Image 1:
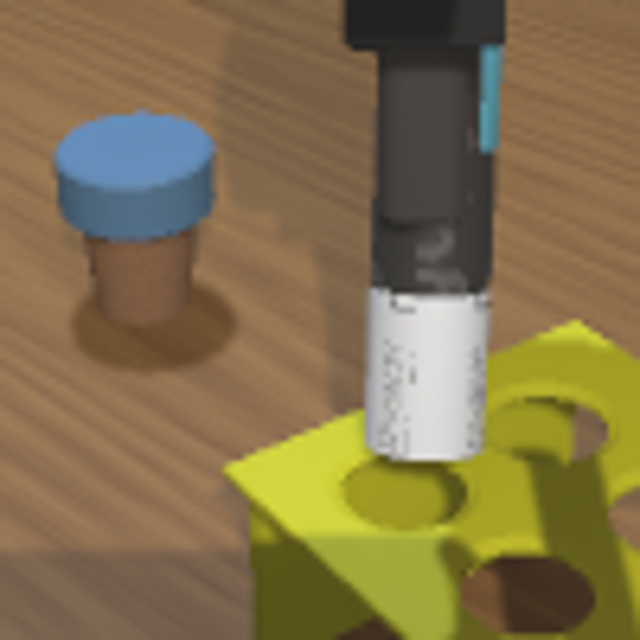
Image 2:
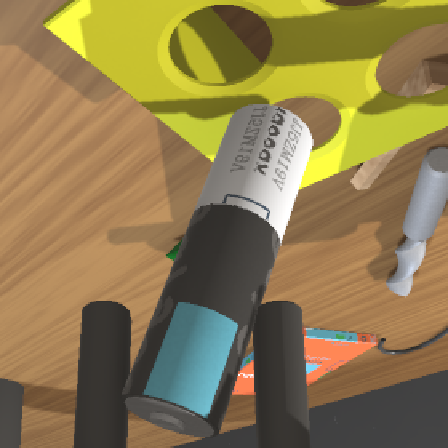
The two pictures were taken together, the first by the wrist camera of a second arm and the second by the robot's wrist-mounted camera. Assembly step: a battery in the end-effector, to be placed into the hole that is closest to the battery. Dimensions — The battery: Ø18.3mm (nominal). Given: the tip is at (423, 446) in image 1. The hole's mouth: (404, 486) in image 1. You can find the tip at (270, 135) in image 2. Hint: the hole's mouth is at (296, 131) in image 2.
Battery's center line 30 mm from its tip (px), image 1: (431, 255)
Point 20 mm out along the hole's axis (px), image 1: (406, 378)
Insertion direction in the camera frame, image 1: [0.04, 0.85, 0.53]
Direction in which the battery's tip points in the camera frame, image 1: [-0.02, 0.98, 0.20]
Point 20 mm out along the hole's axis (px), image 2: (305, 210)
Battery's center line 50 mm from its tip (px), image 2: (195, 342)
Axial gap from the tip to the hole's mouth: 3 mm
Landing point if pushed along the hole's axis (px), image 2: (269, 123)
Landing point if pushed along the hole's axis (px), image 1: (422, 461)
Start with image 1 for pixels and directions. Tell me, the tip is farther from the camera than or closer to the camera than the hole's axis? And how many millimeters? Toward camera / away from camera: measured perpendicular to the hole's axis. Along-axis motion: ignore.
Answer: Farther, 6 mm
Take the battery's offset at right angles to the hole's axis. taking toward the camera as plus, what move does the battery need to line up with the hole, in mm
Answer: +6 mm
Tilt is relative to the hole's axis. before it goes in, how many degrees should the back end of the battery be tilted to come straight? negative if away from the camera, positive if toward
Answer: +20.3°
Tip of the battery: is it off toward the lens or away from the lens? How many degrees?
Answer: Toward the lens, 20.3°
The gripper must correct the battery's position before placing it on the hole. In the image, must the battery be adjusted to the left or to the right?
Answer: To the left
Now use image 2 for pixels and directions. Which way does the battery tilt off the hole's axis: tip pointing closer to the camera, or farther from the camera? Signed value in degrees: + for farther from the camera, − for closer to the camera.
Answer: 5.5
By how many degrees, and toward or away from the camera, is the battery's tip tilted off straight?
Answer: 5.5 degrees, away from the camera.
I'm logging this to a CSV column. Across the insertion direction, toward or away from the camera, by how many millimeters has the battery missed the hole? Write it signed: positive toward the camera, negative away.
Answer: 4
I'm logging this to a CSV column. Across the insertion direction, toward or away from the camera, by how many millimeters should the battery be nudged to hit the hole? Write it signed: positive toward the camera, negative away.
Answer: -4
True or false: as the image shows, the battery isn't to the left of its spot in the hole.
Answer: False
